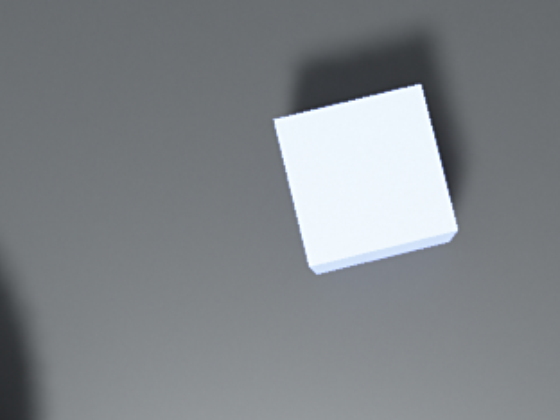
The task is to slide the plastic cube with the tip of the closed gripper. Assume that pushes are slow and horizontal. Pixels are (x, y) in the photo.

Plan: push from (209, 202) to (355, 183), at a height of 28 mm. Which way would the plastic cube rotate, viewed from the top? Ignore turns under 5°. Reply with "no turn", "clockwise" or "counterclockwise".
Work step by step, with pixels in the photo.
In the photo, it goes mostly right.
The center of mass is at (366, 183). Projected to the push's height, it's at (365, 179).
The push's line passes through the center of mass.
Pushing right, through the center of mass, slides it with almost no turn.
Answer: no turn
